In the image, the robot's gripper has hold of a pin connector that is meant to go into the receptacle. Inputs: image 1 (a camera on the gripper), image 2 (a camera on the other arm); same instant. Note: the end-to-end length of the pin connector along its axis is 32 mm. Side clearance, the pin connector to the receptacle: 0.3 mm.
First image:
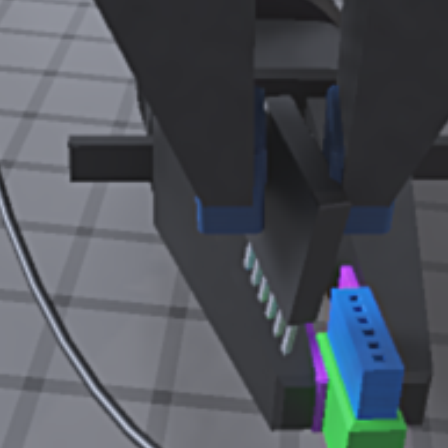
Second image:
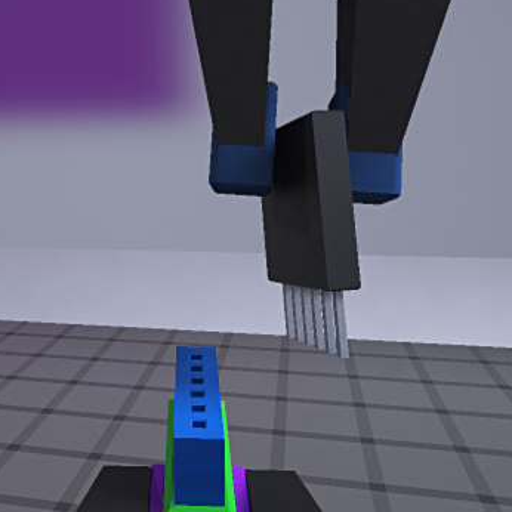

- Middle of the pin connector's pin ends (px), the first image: (266,307)
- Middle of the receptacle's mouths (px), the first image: (366,326)
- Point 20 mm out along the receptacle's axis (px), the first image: (381,215)
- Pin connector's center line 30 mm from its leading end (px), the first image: (301,160)
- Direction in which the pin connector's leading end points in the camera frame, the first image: [-0.13, 0.66, 0.74]
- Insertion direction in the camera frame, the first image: [-0.04, 0.86, 0.51]
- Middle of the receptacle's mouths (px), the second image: (197,386)
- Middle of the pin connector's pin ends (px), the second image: (314,346)
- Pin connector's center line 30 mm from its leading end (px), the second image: (296,139)
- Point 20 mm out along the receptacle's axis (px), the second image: (196,254)
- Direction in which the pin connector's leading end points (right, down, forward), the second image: [0.06, 0.99, -0.12]
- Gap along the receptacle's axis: 5 mm
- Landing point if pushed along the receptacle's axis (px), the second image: (313,381)
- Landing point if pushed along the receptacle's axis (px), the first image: (264,335)

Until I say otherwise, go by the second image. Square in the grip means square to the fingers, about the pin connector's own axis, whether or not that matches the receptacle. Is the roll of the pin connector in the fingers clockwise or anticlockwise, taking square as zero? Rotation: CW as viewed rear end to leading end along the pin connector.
Anticlockwise

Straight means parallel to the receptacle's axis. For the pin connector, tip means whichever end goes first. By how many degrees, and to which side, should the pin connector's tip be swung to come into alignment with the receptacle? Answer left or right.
5 degrees, left

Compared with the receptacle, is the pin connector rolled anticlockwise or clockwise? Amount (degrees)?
Anticlockwise, 14 deg

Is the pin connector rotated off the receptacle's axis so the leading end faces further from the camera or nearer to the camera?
Nearer

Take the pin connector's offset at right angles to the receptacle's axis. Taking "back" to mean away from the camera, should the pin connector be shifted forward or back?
forward
